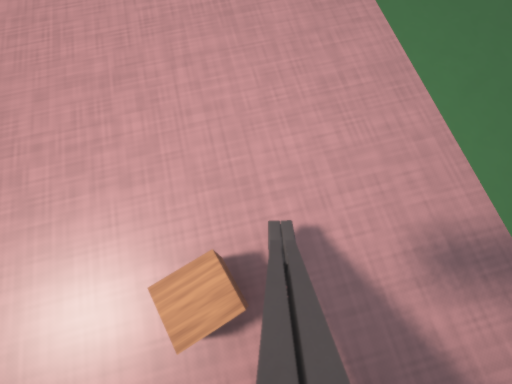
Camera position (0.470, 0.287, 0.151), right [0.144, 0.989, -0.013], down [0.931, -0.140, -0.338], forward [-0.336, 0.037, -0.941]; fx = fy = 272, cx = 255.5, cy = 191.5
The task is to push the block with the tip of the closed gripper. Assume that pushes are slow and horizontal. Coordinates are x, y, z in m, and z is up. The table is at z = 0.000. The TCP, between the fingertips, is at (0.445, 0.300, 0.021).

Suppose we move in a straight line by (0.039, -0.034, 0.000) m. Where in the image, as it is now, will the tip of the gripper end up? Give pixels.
(216, 331)

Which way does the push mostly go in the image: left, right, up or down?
down

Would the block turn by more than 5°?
Yes

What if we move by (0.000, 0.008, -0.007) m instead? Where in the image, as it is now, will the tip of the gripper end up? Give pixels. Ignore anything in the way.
(294, 231)

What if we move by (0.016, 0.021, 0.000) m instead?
(329, 258)
